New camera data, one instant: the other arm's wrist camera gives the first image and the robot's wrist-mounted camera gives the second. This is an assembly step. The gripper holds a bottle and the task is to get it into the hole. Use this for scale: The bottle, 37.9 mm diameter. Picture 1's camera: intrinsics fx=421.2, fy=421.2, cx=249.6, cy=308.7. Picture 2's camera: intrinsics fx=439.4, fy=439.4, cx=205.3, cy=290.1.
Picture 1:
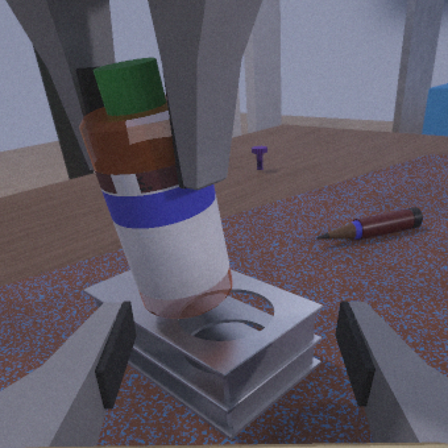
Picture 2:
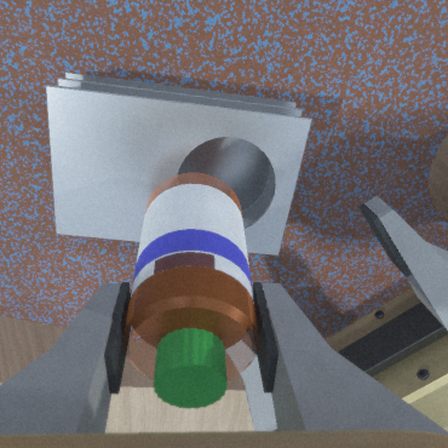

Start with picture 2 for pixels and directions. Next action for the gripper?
Swing the bottle's back end 7° to the near side, pivoting on its leading end. Move the bottle 14 mm right and 6 mm to the near side. Then slide it straight in.
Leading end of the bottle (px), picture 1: (188, 293)
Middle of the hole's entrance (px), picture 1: (226, 312)
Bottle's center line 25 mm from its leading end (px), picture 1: (174, 240)
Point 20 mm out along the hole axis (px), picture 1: (222, 270)
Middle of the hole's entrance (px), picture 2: (225, 187)
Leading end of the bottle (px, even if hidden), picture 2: (193, 214)
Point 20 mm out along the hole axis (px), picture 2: (229, 207)
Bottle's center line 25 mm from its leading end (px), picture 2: (193, 251)
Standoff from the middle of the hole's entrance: 9 mm
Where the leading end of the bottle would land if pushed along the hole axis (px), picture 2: (193, 205)
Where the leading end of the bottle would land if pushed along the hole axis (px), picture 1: (191, 311)
